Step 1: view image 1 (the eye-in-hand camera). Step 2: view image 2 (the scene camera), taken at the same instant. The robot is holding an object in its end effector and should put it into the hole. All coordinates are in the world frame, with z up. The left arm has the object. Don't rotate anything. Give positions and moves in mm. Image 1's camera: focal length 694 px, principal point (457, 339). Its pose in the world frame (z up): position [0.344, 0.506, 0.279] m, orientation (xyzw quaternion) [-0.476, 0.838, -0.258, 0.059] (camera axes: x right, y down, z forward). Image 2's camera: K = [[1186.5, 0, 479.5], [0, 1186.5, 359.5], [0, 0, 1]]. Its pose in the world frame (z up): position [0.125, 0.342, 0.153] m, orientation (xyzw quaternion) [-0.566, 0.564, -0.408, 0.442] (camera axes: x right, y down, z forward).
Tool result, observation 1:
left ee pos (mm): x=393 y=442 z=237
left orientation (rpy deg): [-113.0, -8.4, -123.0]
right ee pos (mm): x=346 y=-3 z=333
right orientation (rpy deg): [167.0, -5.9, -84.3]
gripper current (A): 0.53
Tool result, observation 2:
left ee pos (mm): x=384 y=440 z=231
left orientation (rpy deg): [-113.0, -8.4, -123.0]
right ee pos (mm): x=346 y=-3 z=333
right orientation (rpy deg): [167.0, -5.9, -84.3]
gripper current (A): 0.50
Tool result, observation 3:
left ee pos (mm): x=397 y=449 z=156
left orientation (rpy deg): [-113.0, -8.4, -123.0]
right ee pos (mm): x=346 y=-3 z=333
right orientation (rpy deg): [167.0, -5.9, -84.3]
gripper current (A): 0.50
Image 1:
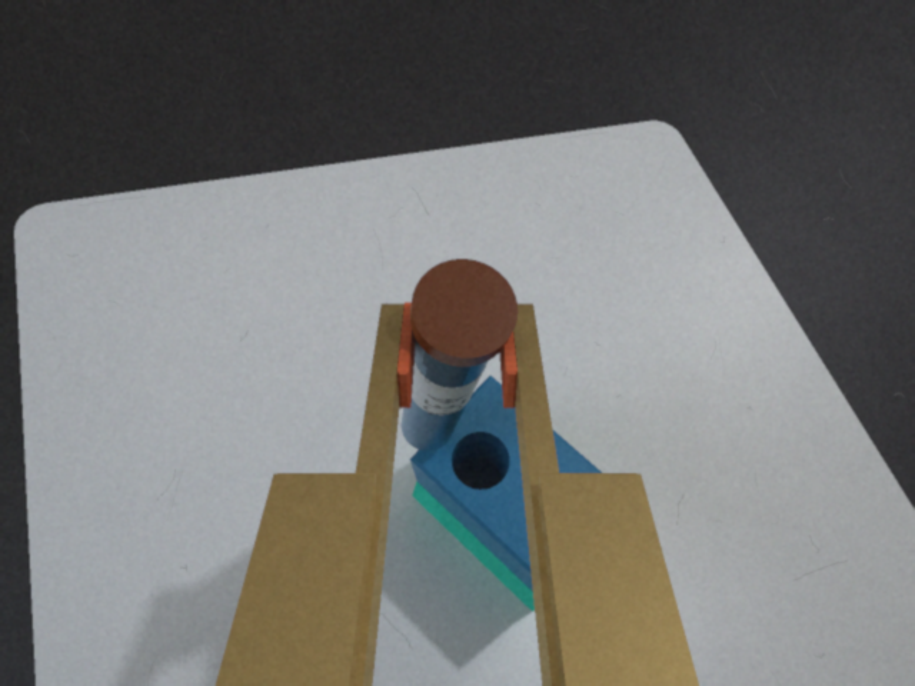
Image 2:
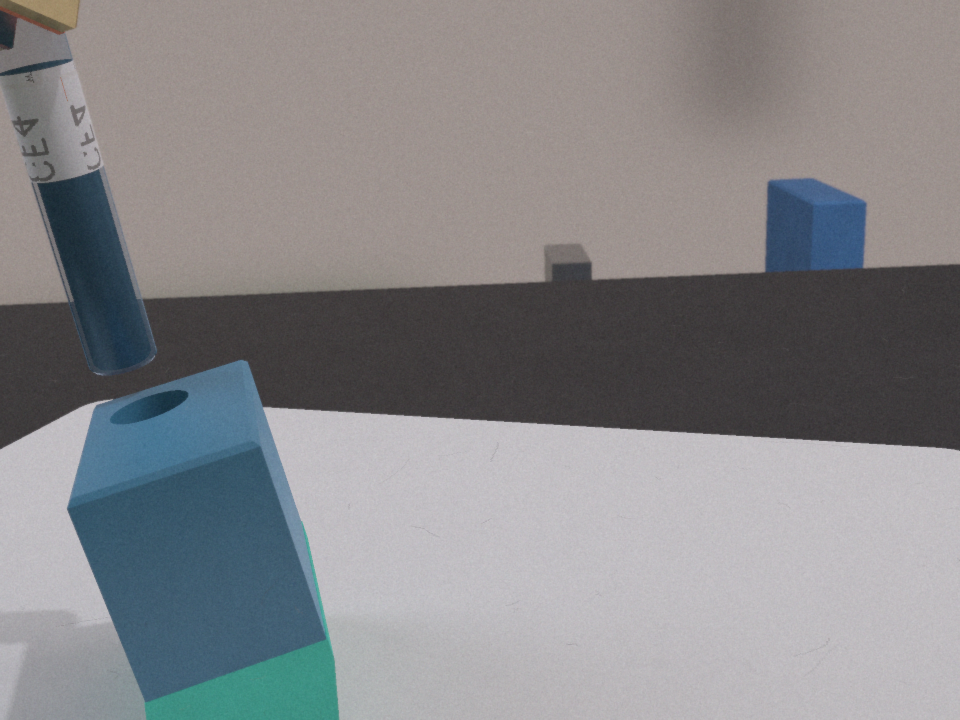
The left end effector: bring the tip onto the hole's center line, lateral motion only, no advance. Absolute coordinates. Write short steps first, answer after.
Now at x=397 y=449 z=156
Move by x=-17 y=-9 z=1
x: 397 - 17 = 380
y: 449 - 9 = 440
z: 156 + 1 = 157
=> x=380 y=440 z=157

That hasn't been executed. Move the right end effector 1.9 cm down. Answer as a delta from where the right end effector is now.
x=0 y=0 z=-19

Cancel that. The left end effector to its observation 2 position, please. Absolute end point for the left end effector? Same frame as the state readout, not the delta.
x=384 y=440 z=231
